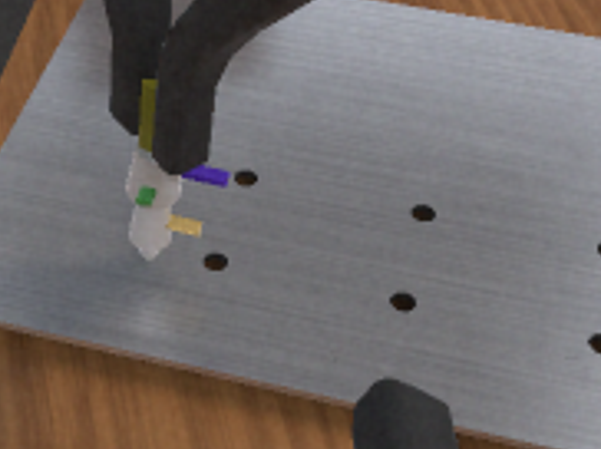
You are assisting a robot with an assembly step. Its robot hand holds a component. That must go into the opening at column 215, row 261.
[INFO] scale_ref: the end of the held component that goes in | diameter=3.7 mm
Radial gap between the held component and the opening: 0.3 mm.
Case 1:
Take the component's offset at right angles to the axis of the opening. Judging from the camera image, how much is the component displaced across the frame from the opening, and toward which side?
11.7 mm toward the left
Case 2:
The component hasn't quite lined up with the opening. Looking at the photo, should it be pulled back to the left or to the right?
It should be pulled back to the right.
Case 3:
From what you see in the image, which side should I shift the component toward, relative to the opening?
The right
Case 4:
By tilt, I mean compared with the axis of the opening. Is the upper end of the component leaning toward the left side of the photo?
No
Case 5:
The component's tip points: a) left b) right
a
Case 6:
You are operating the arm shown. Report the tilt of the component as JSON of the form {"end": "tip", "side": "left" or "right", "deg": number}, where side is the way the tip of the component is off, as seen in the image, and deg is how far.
{"end": "tip", "side": "left", "deg": 3}
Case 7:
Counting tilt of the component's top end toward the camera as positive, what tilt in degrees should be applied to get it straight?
-5°
